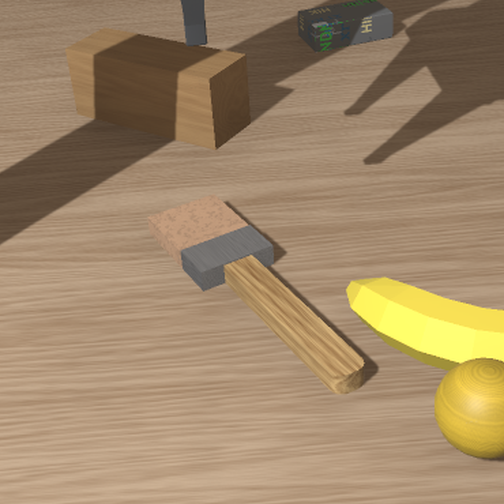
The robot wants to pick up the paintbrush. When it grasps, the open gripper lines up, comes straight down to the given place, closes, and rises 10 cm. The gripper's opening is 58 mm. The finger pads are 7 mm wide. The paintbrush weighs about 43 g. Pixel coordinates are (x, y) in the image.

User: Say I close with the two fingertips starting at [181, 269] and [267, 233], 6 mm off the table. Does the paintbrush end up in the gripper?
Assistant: Yes
